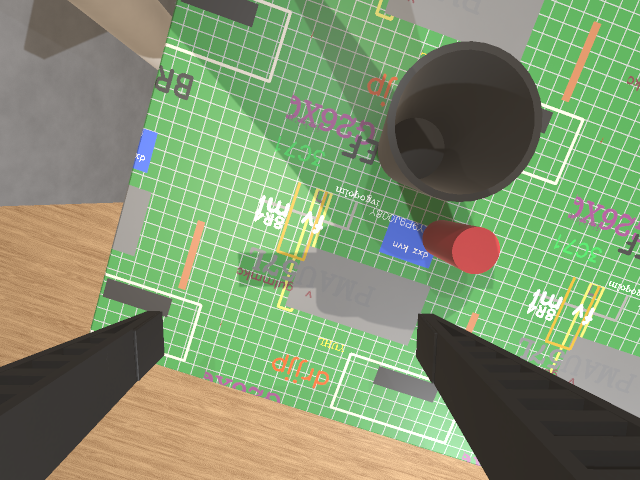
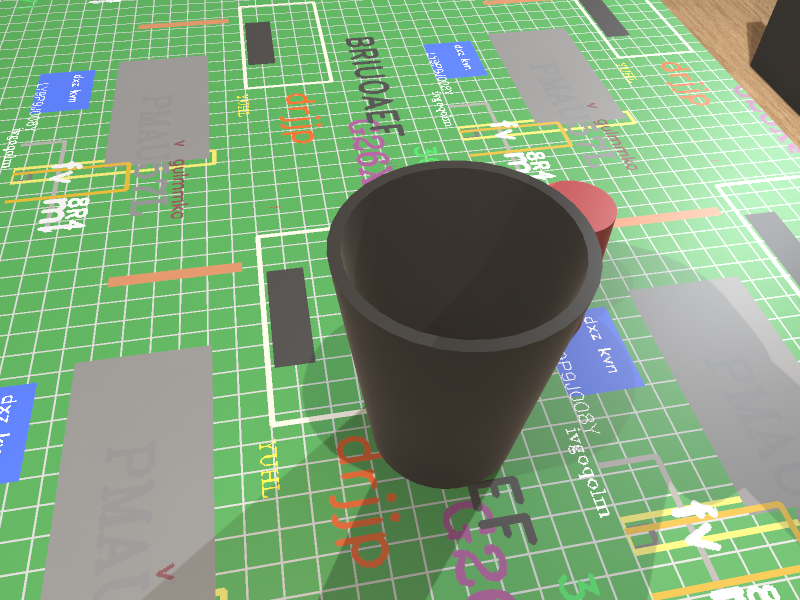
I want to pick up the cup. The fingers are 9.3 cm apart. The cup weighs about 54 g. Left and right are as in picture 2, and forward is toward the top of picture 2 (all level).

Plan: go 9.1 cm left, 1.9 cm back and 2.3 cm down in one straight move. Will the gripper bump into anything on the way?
No.
